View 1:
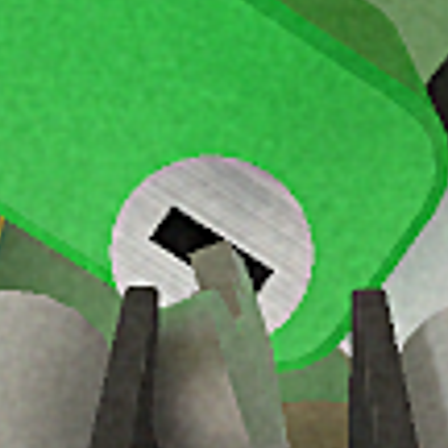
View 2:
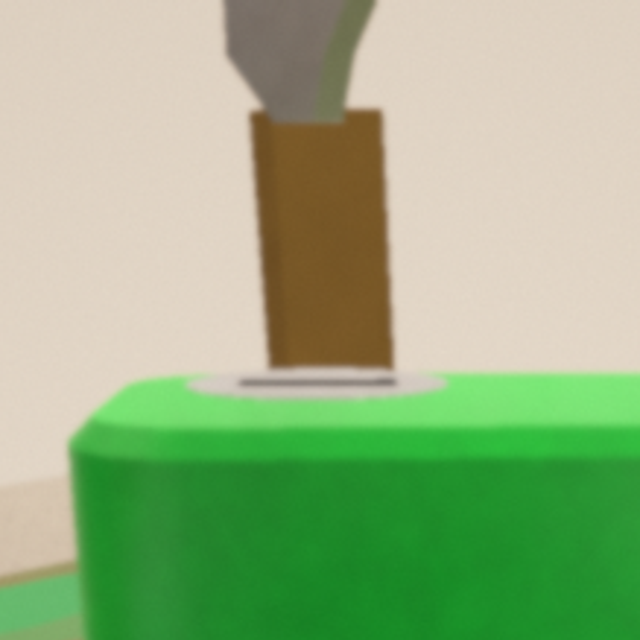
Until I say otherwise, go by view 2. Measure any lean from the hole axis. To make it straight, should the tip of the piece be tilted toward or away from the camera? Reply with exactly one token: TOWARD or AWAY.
TOWARD
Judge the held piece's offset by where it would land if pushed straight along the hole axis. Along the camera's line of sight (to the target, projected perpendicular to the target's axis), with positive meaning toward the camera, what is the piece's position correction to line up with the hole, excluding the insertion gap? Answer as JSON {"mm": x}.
{"mm": -2.2}
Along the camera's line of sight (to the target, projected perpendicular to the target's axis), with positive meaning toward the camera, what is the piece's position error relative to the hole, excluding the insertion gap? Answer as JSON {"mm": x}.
{"mm": 2.2}
